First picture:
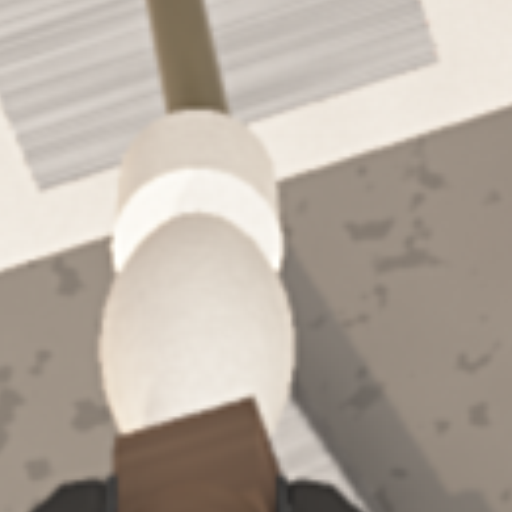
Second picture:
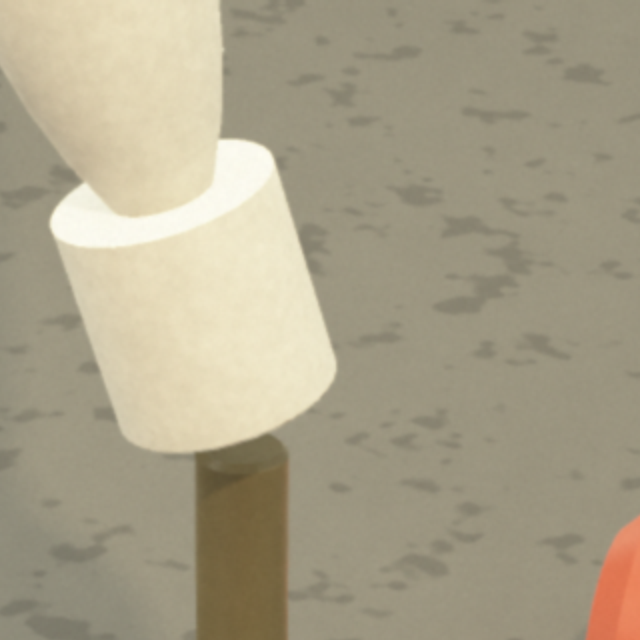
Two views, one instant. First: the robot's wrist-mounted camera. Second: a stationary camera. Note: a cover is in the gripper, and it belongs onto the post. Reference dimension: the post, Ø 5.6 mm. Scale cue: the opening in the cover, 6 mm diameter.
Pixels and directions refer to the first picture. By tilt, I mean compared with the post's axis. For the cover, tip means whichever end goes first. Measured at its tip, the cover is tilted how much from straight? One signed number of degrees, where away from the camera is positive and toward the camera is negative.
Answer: +16°

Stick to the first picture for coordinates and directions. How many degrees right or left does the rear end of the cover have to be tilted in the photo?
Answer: 4° right.

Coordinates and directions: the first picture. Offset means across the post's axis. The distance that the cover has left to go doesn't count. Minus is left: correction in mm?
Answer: 1.2 mm

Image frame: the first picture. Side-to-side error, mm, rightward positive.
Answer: -1.2 mm

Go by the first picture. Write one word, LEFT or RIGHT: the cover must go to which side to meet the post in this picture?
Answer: RIGHT
